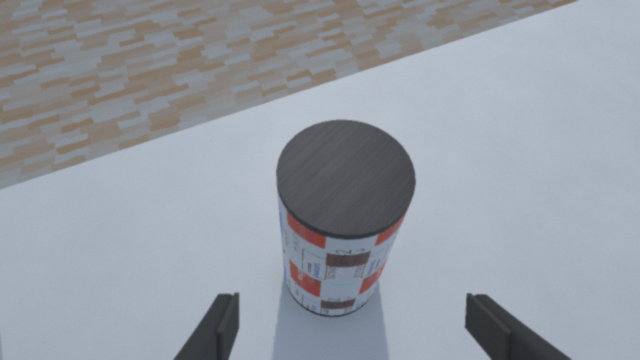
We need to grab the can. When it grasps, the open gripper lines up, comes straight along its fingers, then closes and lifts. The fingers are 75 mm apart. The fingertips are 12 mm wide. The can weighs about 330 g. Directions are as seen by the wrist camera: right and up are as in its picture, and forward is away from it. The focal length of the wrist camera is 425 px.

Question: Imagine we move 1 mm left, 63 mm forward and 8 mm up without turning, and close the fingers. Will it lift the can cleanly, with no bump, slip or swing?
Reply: No.

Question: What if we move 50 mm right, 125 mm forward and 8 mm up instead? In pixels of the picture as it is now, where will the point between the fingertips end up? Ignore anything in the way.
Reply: [417, 236]

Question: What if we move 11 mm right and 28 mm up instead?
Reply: [385, 224]

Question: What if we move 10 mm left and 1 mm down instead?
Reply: [323, 311]

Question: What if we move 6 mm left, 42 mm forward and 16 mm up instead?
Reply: [332, 242]

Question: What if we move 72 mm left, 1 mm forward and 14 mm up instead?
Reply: [137, 267]

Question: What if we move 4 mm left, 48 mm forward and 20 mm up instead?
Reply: [336, 231]

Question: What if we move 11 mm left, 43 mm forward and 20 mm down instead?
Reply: [320, 324]
